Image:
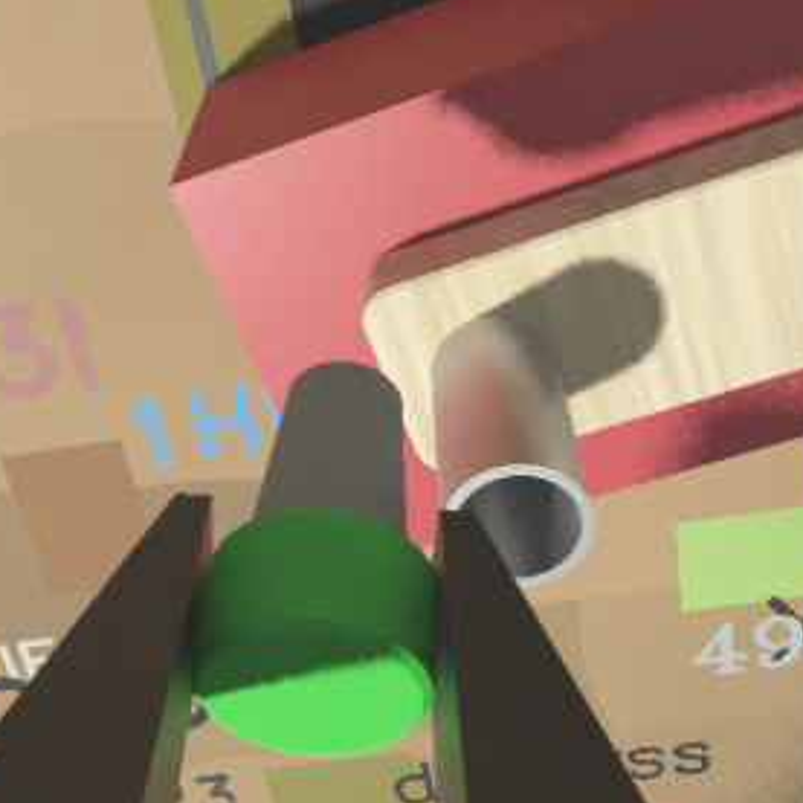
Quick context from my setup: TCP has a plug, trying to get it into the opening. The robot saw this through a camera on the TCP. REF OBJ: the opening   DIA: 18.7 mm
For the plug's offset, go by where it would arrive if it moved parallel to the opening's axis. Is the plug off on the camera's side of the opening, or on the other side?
the camera's side

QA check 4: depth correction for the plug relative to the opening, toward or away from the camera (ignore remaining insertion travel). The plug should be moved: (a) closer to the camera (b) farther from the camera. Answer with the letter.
b

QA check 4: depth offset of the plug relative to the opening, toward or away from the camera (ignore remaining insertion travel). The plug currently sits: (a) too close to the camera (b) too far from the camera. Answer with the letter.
a

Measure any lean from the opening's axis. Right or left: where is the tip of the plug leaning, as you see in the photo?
right

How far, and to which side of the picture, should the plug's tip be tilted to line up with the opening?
5° to the left

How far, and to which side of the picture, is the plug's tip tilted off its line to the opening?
5° to the right

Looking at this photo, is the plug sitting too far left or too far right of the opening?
It's sitting too far left.

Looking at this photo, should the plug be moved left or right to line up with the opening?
It should be moved right.

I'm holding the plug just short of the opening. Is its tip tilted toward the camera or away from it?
Toward the camera.

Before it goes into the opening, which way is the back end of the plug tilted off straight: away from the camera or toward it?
The back end is tilted 14° away from the camera.

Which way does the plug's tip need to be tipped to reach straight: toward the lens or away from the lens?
Away from the lens, by 14°.
